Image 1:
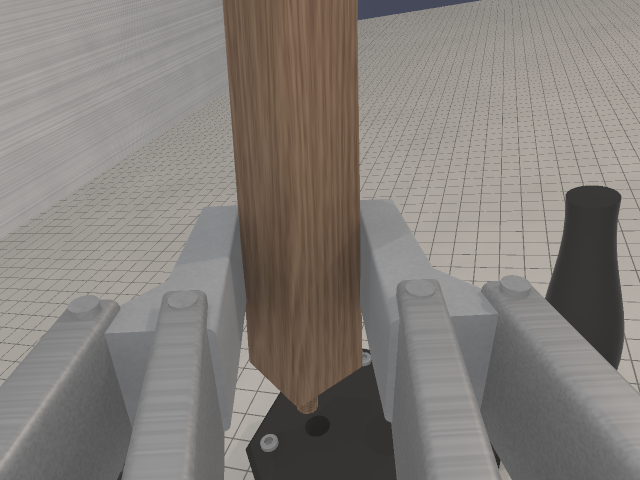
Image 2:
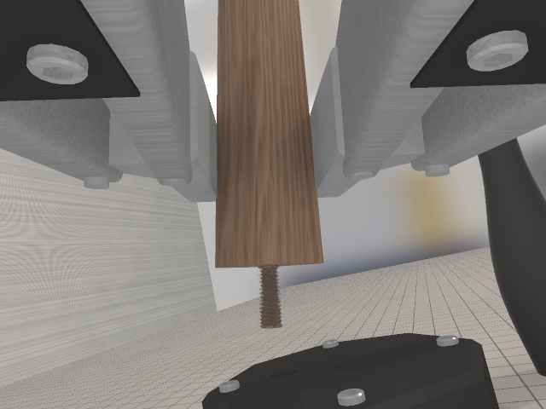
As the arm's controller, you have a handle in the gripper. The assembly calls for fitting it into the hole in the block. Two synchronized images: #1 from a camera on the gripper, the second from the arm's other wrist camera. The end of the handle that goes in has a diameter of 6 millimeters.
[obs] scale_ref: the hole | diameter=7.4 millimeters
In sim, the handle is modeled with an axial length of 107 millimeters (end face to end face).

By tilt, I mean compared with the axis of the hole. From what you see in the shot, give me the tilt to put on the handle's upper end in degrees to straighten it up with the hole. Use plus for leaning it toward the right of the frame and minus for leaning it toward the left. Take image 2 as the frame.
-9.4°
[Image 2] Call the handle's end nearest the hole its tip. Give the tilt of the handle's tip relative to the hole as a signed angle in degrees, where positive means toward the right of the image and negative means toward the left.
-9.4°
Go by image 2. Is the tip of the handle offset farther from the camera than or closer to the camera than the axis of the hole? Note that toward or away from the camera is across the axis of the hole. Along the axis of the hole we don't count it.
closer
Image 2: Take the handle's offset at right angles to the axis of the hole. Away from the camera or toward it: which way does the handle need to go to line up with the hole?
away
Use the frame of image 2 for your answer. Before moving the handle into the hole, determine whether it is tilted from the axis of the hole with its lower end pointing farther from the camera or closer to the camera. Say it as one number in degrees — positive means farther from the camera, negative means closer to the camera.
-0.3
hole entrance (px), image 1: [317, 425]
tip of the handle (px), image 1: [307, 405]
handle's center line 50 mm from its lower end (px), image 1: [300, 246]
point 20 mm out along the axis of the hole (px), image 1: [303, 376]
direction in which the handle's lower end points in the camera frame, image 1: [0.03, 0.87, 0.49]
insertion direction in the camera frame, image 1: [0.19, 0.85, 0.49]
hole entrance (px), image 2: [283, 373]
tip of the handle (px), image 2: [271, 327]
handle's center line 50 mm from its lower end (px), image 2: [263, 142]
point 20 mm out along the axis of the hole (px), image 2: [267, 298]
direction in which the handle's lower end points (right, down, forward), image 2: [0.04, 0.98, -0.17]
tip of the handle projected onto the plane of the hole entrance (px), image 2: [281, 377]
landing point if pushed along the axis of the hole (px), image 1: [316, 436]
